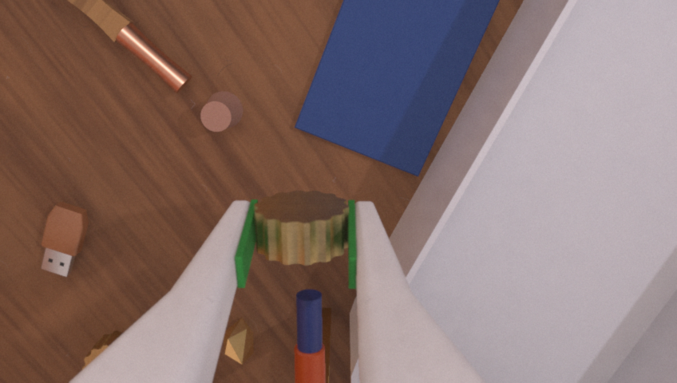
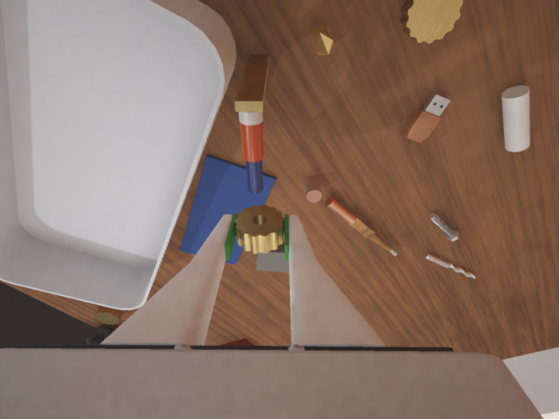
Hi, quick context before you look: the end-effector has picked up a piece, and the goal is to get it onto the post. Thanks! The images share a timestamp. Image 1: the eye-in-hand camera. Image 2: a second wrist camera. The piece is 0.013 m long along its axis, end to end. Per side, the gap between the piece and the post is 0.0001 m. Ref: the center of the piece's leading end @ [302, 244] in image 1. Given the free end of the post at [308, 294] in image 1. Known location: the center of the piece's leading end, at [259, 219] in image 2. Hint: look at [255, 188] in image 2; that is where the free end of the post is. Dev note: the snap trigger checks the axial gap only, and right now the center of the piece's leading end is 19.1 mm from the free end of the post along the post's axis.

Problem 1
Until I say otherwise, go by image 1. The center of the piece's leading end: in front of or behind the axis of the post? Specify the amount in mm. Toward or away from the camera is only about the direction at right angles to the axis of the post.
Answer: in front, 3 mm
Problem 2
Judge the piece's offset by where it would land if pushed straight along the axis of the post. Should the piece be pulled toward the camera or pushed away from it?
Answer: pushed
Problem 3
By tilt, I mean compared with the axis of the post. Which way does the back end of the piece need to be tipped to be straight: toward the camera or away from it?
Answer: The back end needs to be tipped away from the camera.
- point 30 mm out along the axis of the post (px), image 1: [307, 208]
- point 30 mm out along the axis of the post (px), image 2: [258, 229]
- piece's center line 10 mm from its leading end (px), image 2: [260, 232]
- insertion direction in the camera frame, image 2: [0.00, -0.77, -0.64]
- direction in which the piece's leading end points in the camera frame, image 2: [0.00, -0.79, -0.61]
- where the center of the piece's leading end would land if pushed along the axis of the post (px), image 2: [258, 192]
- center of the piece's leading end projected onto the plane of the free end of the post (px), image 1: [303, 300]
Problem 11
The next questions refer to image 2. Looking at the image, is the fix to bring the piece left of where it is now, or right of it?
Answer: The fix is to bring it left.
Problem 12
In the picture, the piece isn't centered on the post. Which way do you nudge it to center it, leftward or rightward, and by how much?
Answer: Leftward, 1 mm
